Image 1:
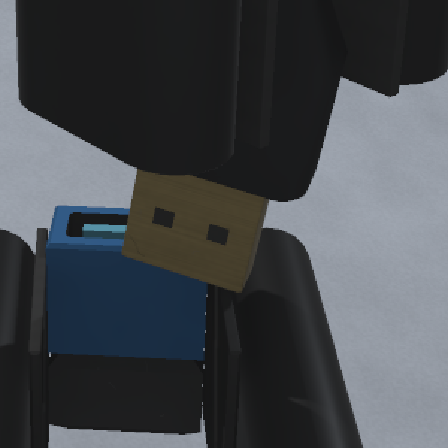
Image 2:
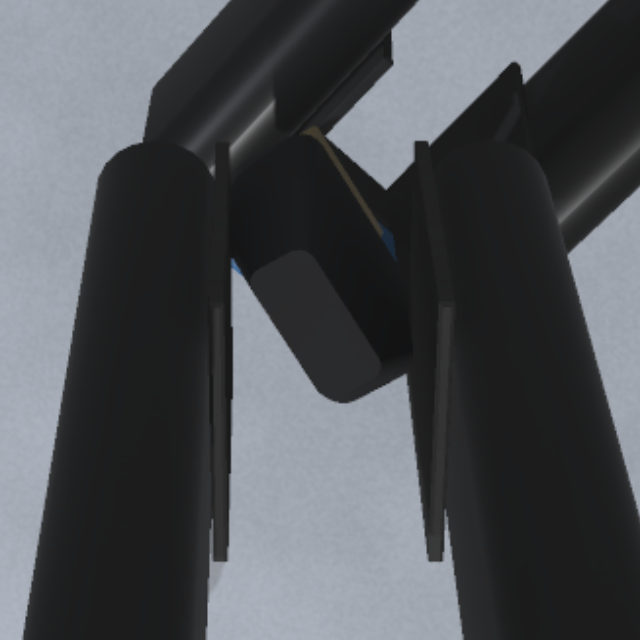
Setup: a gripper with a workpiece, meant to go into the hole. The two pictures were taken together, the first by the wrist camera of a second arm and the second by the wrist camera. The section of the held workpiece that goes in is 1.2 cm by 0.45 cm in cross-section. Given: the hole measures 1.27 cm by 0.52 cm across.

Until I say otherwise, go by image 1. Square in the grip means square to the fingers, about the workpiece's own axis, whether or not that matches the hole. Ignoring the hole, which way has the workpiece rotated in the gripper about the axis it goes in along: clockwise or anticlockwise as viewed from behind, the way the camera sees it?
anticlockwise

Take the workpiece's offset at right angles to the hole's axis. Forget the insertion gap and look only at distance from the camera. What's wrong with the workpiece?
Too close to the camera.

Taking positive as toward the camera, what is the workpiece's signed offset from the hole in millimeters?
+8.8 mm

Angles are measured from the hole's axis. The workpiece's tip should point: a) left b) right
b

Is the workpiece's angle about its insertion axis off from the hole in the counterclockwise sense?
No.

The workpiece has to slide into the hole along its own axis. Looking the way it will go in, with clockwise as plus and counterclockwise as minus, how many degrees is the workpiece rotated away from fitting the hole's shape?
+14°

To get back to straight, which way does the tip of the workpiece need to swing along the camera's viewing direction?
Toward the camera

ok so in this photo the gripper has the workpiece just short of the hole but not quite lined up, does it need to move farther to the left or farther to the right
farther to the left

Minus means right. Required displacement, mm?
5.7 mm
